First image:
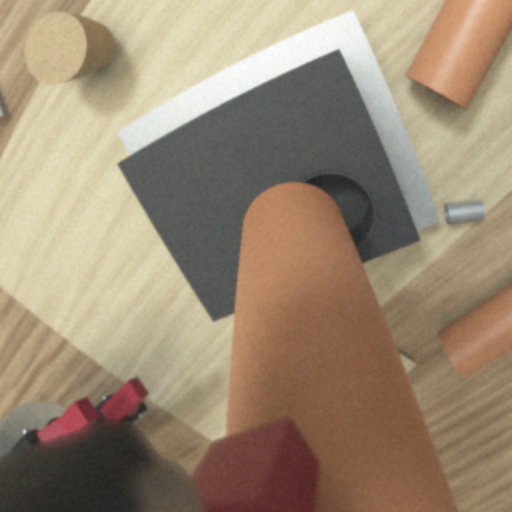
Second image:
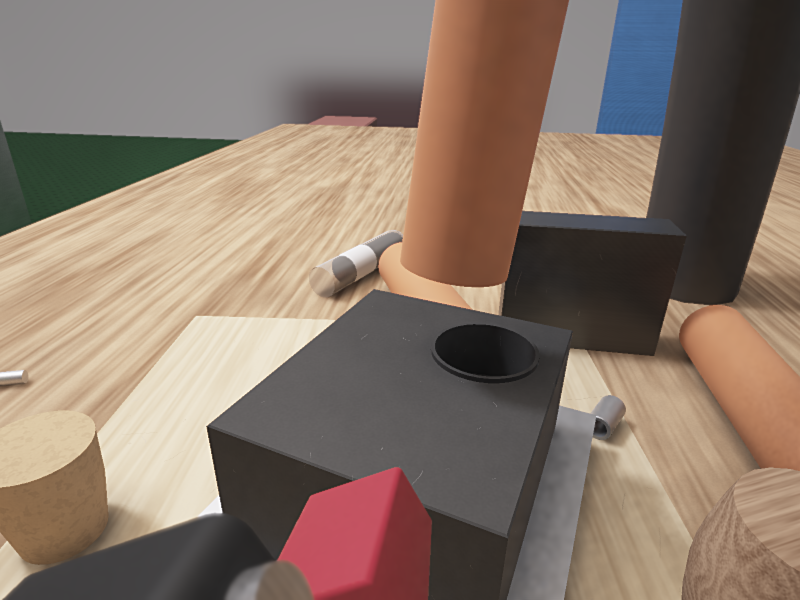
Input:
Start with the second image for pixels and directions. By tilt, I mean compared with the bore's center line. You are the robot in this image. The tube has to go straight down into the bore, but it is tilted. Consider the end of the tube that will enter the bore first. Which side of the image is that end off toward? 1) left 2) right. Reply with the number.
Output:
1

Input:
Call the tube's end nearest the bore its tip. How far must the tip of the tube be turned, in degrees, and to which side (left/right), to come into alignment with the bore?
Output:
5.9 degrees, right

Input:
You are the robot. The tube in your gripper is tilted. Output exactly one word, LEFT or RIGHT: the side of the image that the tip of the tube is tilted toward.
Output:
LEFT

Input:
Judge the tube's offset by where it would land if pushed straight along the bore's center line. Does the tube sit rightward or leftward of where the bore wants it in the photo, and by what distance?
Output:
Leftward, 12 mm

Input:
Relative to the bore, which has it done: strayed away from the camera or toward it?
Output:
toward

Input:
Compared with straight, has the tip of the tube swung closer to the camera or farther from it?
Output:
closer

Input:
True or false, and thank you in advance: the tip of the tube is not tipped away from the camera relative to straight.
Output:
True
